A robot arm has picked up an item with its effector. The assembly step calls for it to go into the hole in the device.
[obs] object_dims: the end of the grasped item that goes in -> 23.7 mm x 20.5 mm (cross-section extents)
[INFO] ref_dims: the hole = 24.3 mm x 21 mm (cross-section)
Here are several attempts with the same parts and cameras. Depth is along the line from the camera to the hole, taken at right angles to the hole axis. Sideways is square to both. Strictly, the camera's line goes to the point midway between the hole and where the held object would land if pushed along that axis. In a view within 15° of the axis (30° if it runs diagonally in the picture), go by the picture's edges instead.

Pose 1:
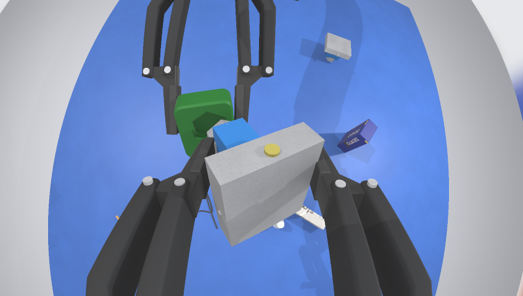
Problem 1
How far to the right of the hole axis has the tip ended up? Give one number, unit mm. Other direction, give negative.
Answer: 8
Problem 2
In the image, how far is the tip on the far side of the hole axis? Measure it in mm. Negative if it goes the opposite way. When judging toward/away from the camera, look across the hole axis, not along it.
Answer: 1
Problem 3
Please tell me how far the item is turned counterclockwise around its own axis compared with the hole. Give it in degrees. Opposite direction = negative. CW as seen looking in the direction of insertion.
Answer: -3
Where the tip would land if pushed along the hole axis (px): (221, 128)
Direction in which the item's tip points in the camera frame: [-0.52, -0.60, 0.60]

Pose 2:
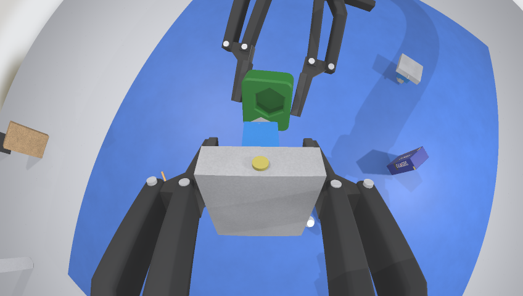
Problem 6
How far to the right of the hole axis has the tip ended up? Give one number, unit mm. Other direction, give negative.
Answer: 0
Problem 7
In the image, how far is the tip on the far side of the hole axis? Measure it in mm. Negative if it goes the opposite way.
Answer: 2
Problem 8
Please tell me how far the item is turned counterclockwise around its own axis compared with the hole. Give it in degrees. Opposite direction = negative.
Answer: 0
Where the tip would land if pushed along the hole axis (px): (267, 105)
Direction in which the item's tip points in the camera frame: [0.00, -0.71, 0.70]

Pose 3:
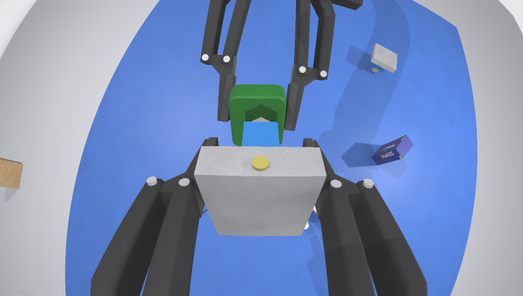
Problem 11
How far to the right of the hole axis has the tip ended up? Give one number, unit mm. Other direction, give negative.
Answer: 0
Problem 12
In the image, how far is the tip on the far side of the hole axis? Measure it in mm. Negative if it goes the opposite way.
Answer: 0
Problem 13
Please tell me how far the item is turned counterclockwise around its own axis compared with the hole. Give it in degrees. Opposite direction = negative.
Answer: 0
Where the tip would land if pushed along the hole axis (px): (260, 120)
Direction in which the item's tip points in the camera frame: [0.00, -0.71, 0.70]

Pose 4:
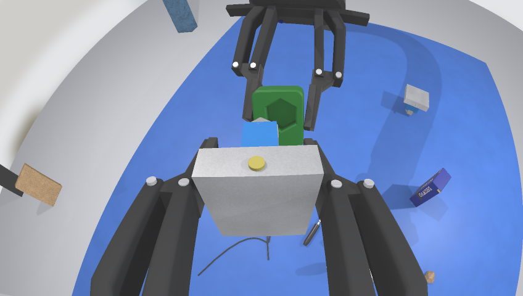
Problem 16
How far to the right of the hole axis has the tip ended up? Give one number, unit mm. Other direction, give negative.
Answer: -8
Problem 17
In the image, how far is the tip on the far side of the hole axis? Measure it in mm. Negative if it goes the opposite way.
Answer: 6
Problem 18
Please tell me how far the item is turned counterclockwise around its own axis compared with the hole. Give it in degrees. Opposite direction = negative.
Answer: -3
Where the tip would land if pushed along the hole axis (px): (267, 119)
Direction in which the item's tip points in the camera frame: [0.00, -0.71, 0.70]

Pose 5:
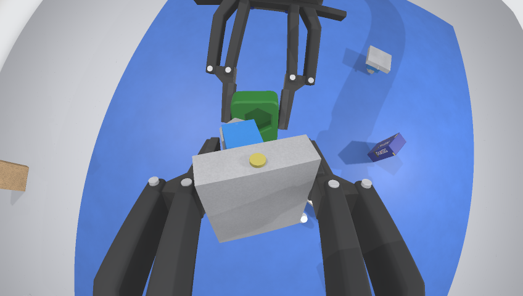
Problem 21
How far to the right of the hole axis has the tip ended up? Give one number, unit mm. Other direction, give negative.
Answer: -15
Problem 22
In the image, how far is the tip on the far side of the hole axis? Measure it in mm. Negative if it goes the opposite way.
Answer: -15
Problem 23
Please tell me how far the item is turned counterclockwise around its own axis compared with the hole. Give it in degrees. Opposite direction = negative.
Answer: -1
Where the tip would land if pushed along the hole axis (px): (240, 104)
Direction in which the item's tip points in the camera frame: [-0.27, -0.68, 0.68]

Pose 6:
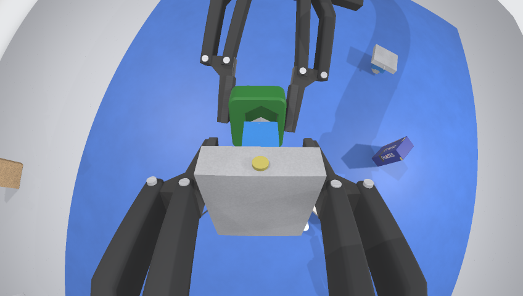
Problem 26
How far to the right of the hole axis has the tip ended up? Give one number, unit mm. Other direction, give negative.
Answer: 0
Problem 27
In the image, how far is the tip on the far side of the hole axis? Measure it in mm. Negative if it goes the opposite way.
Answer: 0
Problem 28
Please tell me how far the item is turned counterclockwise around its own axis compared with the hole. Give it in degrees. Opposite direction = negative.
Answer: 0
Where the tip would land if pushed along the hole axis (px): (260, 122)
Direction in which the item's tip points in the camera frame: [0.00, -0.71, 0.70]

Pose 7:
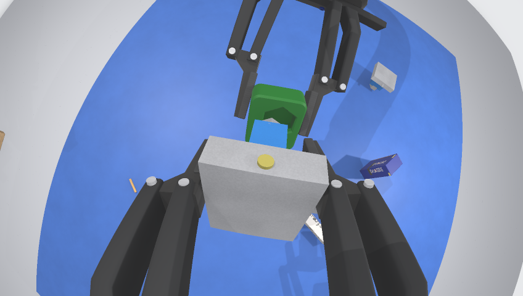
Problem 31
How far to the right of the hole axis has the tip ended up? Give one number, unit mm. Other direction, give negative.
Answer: -6
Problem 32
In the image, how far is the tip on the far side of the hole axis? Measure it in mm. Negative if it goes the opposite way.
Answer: -2
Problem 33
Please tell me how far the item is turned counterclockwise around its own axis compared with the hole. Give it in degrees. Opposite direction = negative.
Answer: 3
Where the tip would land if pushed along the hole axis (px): (269, 121)
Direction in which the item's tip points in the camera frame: [0.13, -0.69, 0.71]

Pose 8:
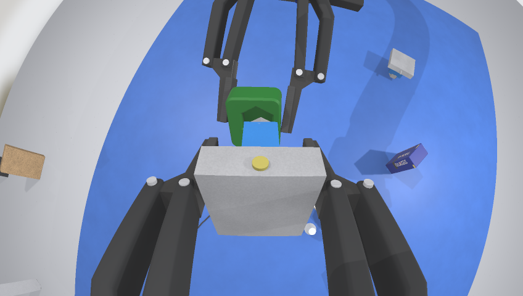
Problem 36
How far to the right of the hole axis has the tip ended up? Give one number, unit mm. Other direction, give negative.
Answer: 4
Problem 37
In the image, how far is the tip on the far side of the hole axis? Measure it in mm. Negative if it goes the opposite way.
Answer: -3
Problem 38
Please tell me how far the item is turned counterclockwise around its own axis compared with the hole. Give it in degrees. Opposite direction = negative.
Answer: -3
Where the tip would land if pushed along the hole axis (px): (262, 119)
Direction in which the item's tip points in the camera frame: [0.00, -0.71, 0.70]
